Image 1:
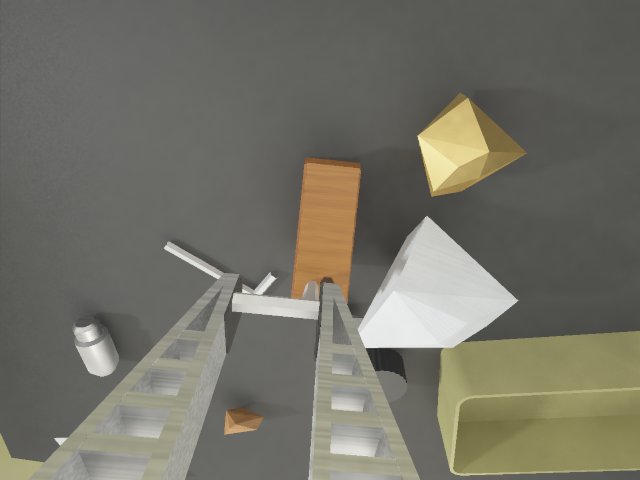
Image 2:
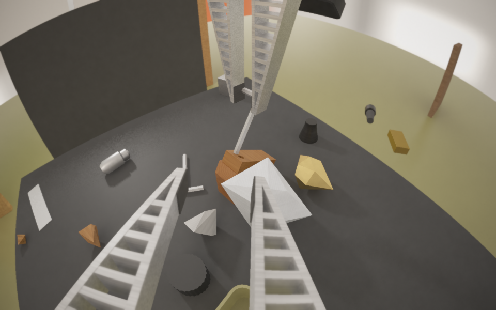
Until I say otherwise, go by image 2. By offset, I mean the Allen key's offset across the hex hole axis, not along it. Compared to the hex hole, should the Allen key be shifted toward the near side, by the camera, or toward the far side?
Toward the near side, 2.6 mm.
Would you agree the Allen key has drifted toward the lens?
No
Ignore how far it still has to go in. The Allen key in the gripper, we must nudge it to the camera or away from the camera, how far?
To the camera, 2.6 mm.
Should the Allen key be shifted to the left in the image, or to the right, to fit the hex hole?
It should be shifted to the right.
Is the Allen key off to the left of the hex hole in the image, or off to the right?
It's off to the left.
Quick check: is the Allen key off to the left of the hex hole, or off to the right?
It's off to the left.
